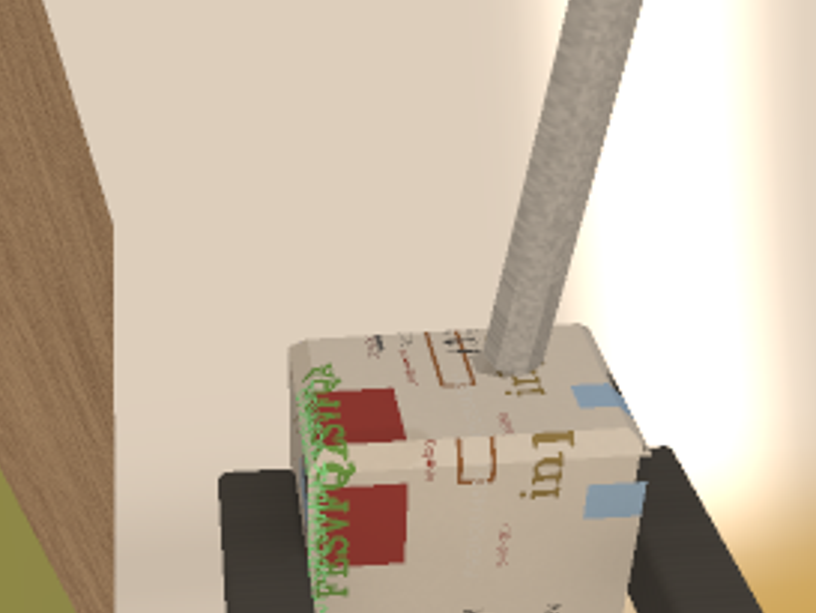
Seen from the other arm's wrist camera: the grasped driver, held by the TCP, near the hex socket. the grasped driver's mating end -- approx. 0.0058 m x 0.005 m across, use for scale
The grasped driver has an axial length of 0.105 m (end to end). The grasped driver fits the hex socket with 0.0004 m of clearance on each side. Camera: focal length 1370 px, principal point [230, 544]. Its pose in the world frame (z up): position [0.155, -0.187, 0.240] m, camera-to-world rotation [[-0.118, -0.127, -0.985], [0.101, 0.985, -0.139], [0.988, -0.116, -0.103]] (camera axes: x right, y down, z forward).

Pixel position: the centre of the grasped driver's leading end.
[511, 362]

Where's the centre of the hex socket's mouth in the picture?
[499, 362]

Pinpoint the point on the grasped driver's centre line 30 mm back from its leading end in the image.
[592, 50]

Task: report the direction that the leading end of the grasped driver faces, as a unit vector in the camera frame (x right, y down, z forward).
[-0.09, 0.77, 0.63]

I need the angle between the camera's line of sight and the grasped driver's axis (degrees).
61 degrees

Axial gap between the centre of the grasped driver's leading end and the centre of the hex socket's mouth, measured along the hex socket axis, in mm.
8.8 mm

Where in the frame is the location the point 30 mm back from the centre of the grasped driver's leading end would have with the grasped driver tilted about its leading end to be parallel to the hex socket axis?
[542, 48]

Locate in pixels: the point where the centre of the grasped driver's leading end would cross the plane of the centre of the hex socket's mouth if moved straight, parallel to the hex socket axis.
[503, 437]

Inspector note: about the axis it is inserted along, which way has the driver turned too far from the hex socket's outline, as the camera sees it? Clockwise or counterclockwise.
counterclockwise

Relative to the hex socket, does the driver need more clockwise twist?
Yes.

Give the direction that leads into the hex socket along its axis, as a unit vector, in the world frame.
[-0.72, 0.69, -0.11]

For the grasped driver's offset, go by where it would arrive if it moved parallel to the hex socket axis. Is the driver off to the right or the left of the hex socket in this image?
The right

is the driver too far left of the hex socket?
no

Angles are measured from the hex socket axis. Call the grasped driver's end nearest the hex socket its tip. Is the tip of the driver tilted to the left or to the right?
The tip is tilted to the left.

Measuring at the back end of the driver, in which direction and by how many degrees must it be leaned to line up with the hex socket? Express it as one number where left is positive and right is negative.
+8°

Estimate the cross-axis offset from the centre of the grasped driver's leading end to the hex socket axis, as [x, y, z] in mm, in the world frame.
[-10.1, -10.3, 1.6]

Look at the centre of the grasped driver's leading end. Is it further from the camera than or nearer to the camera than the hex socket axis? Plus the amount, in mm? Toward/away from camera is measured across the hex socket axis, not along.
nearer, 14.4 mm

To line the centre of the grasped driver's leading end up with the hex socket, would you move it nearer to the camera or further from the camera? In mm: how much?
further, 14.4 mm
